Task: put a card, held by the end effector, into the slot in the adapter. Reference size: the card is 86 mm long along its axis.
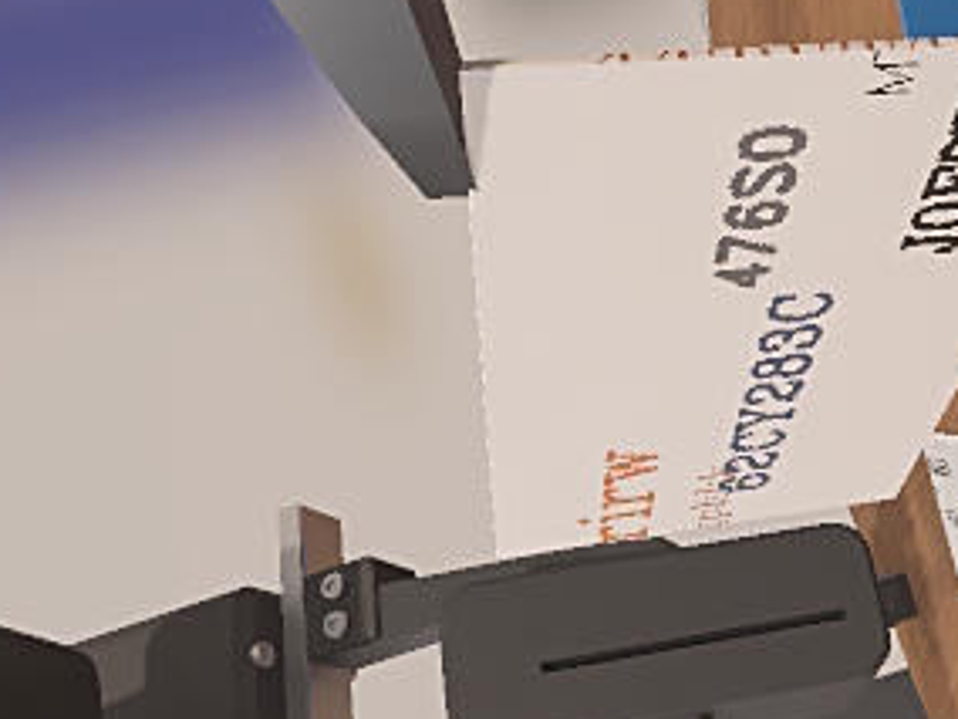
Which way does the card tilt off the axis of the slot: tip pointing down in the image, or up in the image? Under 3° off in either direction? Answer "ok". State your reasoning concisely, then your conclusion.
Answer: Tip at [704, 524]
50 mm back along its center line: [760, 316]
If it were straight, that would be at [715, 353]
The difference has a component of 40.8 px up in the image
At about 9.08 px/mm, that's 40.8 / 9.08 = 4.5 mm
Its tail end leans asin(4.5 / 50) = 5° that way, so its tip points down in the image
So: down
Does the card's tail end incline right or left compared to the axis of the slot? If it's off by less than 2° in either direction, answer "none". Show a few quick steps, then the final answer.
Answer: Tip at [704, 524]
50 mm back along its center line: [760, 316]
If it were straight, that would be at [715, 353]
The difference has a component of 44.6 px right
At about 10.26 px/mm, that's 44.6 / 10.26 = 4.3 mm
Its tail end leans asin(4.3 / 50) = 5° that way, so its tip points left
So: right
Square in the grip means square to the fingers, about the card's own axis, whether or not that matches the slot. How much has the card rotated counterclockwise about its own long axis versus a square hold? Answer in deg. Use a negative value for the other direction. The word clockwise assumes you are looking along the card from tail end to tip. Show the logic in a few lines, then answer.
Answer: Across its tip, its midline runs from [508, 554] to [884, 497]
Square in the fingers, that would run from [506, 527] to [889, 521]
So it's rolled about 8° counterclockwise
So: +8
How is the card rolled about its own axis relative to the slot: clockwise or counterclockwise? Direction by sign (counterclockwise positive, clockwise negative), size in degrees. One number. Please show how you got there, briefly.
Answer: Across its tip, its midline runs from [508, 554] to [884, 497]
Matched to the slot, that would run from [507, 549] to [885, 501]
So it's rolled about 1° counterclockwise
So: +1
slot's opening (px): [696, 640]
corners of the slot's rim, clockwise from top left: [542, 662], [842, 608], [844, 618], [543, 673]
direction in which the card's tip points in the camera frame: [-0.17, 0.49, 0.86]
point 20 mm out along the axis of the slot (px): [698, 610]
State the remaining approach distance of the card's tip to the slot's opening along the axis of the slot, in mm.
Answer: Unclear from nearly end-on: about 43 to 66 mm. A look from the side would help.
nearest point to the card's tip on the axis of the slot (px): [703, 524]
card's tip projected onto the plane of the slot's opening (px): [696, 640]
